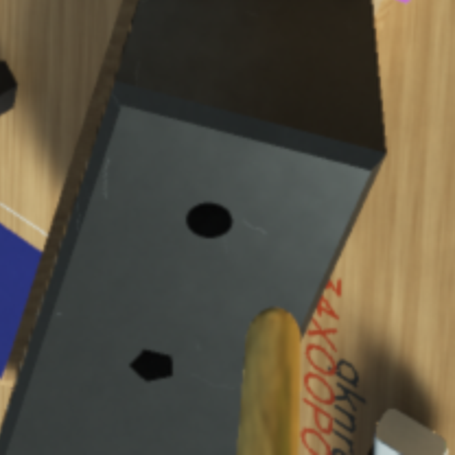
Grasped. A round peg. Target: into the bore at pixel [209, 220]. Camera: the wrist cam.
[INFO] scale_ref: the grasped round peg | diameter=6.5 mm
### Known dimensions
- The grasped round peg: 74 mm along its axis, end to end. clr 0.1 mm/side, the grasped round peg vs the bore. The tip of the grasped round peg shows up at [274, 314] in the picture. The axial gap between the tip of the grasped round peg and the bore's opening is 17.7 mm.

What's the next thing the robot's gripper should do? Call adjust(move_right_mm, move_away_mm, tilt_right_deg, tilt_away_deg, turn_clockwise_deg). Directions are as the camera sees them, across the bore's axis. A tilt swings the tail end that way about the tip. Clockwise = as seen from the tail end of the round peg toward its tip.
adjust(-9.6, 7.6, 0, 0, 0)

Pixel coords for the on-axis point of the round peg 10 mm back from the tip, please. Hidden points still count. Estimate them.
[270, 408]

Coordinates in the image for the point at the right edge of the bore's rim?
[232, 222]

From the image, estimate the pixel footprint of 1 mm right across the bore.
7.0

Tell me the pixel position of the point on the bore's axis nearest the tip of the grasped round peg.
[191, 353]

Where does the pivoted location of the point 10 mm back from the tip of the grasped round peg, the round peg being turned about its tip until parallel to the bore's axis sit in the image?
[270, 408]

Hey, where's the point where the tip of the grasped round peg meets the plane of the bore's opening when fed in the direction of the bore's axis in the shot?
[281, 184]

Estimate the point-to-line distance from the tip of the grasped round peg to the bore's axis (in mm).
12.3 mm
